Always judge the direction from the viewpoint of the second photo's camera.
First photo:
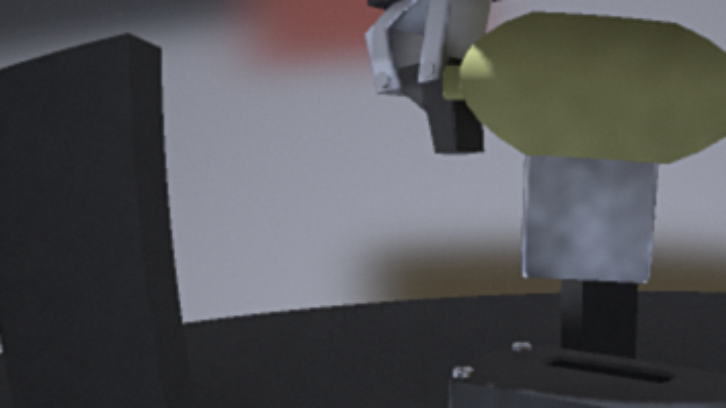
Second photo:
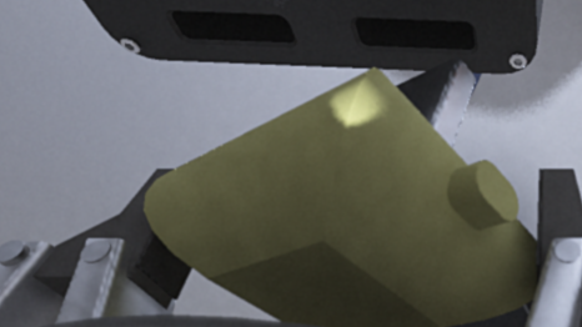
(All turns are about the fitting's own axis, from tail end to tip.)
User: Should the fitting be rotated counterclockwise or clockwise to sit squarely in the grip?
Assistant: clockwise
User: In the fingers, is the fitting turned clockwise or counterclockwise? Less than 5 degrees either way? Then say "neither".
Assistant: counterclockwise
